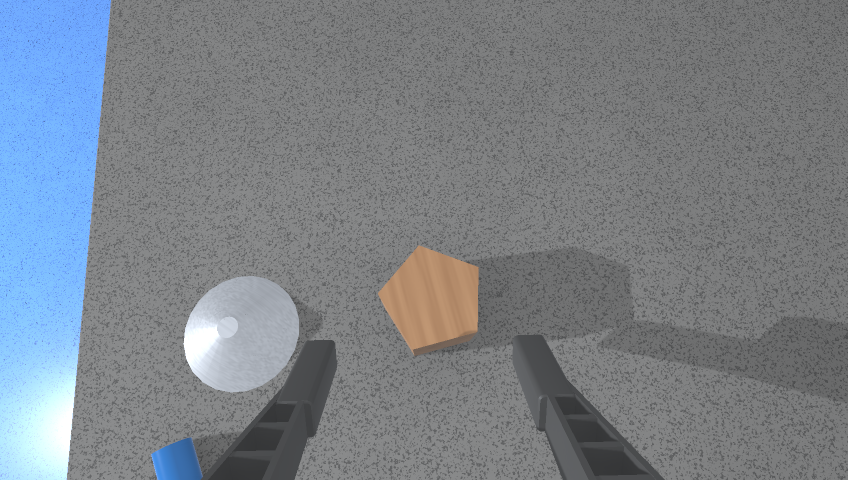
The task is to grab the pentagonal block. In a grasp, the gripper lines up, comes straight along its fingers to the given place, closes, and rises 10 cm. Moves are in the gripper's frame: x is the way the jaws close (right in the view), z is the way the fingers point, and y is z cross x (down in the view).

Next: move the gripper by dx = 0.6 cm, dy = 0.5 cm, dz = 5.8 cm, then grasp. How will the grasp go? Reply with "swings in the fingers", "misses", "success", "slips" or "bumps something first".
success

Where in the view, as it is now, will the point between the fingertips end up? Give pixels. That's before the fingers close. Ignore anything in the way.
[434, 300]

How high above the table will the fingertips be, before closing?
0.9 cm
